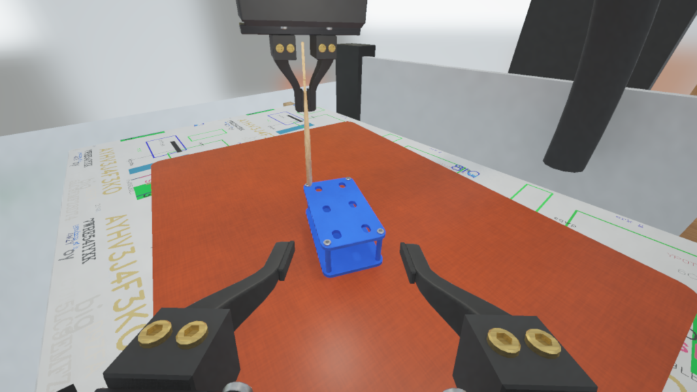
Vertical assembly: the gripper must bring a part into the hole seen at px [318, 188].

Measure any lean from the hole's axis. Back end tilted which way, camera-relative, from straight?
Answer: Away from the camera.
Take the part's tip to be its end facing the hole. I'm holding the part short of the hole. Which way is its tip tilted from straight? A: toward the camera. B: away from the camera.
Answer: A
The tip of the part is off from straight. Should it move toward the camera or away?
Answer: away
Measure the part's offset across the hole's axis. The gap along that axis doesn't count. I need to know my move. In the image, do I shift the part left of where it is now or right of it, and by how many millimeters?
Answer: Right of it, 10 mm
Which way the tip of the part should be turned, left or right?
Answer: It should be turned to the right.
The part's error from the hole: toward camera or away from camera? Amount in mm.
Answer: Toward camera, 6 mm.
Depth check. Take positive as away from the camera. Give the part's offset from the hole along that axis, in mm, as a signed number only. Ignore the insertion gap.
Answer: -6
